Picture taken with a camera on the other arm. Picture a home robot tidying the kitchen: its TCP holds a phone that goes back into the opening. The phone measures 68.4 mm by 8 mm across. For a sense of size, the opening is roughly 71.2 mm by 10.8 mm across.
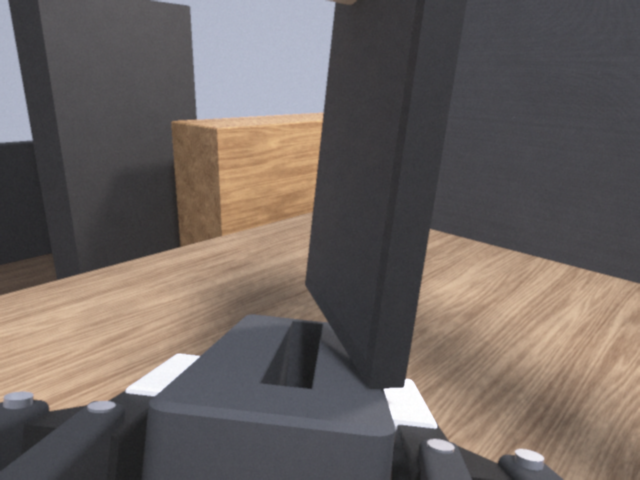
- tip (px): [342, 325]
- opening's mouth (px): [299, 345]
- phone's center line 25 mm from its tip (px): [353, 239]
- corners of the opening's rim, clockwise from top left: [292, 320], [322, 323], [311, 388], [259, 382]
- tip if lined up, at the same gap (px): [302, 321]
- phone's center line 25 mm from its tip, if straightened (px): [351, 237]
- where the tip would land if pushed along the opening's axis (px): [340, 349]

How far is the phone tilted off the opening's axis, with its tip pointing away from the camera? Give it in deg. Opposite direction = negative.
11

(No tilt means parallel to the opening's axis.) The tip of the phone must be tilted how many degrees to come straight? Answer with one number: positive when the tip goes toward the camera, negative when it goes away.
+11°

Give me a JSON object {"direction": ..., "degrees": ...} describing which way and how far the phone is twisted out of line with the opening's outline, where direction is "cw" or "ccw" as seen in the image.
{"direction": "ccw", "degrees": 17}

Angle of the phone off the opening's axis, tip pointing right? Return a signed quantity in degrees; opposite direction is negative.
-1
